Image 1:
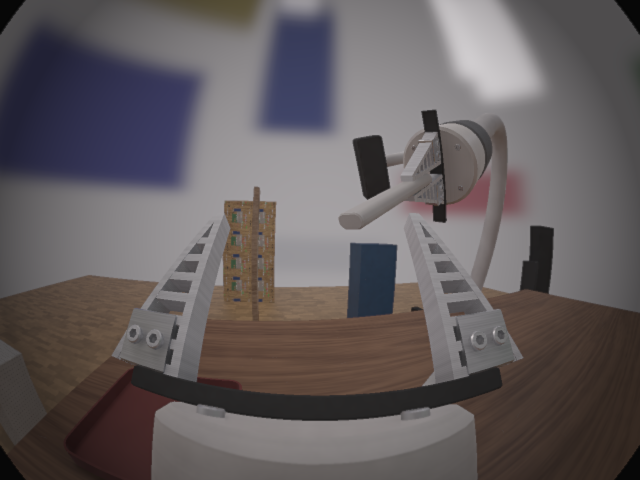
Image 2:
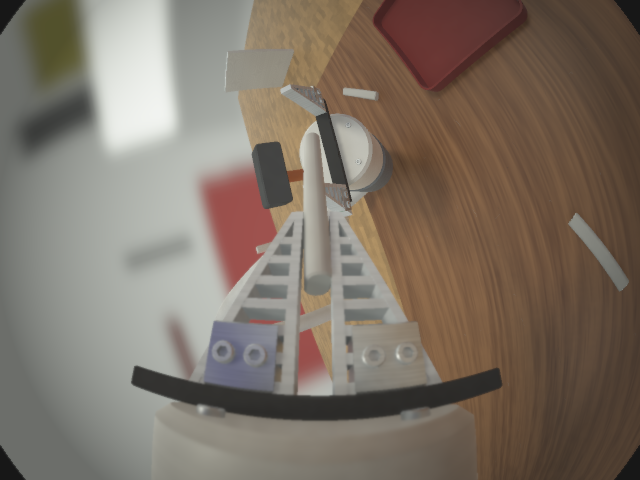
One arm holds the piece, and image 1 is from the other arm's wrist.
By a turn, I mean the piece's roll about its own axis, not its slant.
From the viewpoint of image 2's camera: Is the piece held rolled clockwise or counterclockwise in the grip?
Clockwise
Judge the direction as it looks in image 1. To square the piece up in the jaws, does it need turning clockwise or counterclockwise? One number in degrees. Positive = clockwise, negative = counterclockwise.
+8
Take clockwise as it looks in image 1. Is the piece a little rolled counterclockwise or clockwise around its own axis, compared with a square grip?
Counterclockwise
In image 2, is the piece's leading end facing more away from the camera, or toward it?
Away
